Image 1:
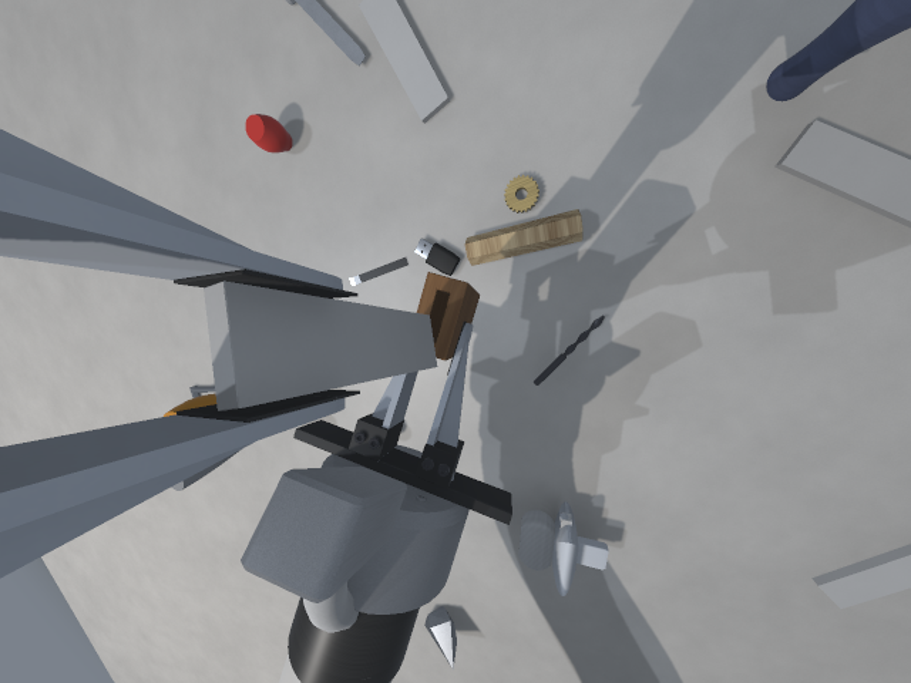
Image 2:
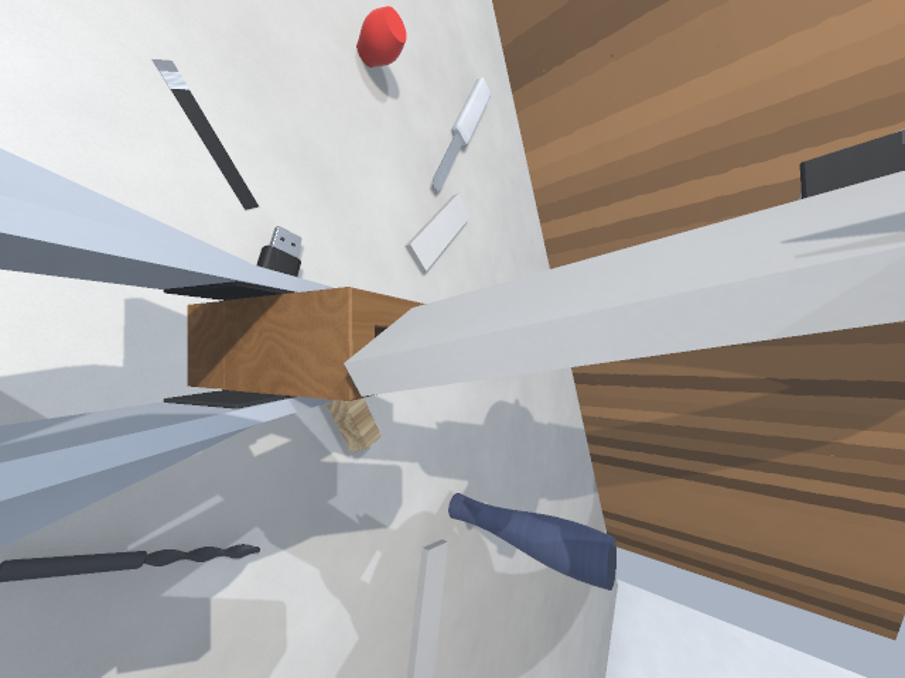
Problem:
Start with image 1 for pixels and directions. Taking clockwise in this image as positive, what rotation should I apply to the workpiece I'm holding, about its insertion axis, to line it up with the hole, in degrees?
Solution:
+27°
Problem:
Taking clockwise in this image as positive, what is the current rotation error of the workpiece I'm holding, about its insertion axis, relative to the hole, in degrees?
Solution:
-27°
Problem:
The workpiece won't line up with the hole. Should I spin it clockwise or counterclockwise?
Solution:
Spin it 27° clockwise.
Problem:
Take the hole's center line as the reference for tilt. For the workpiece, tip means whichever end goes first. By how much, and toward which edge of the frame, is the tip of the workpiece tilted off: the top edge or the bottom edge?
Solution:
2° toward the bottom edge
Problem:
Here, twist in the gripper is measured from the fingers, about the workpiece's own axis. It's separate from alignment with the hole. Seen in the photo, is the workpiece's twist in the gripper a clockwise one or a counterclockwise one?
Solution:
It's a counterclockwise twist.
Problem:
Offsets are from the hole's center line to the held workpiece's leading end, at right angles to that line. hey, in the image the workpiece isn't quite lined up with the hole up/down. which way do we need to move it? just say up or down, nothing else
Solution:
up
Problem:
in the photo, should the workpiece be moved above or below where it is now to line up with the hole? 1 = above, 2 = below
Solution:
1
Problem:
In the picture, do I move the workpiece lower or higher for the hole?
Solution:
Move it higher in the picture.
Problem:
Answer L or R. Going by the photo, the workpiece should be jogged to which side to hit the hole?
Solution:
R
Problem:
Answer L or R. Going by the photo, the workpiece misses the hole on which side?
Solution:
L
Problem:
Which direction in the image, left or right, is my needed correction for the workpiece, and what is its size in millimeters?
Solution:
Right, 3 mm
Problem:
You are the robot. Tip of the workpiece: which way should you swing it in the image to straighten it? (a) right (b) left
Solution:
b
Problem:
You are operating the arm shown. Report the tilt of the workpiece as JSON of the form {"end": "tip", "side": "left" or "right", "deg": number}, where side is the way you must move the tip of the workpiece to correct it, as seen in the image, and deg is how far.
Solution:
{"end": "tip", "side": "left", "deg": 10}
